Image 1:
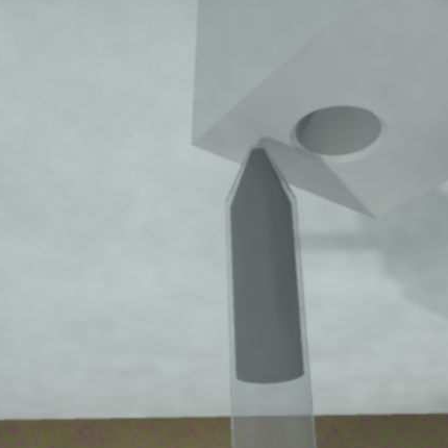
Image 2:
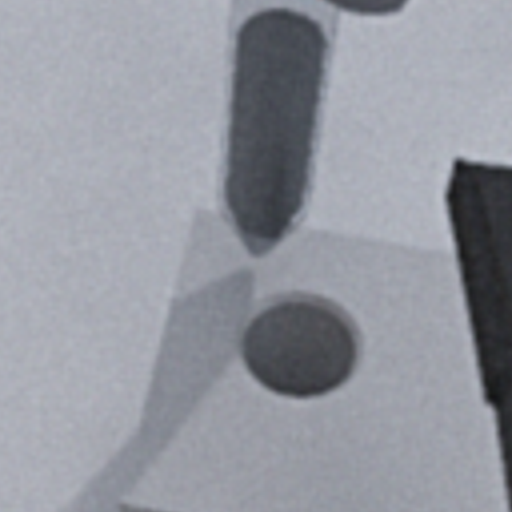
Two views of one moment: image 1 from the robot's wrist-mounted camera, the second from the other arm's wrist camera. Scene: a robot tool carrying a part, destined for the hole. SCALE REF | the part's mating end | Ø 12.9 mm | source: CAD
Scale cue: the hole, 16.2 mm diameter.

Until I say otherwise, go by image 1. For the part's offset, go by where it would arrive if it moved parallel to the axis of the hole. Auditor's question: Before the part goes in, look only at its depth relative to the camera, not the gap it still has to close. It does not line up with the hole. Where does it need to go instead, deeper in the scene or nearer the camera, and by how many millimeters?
Deeper in the scene, 2.0 mm
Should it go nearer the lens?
No
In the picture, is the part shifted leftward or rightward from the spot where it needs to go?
It's shifted leftward.
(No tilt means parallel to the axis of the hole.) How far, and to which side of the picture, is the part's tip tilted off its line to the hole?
3° to the left
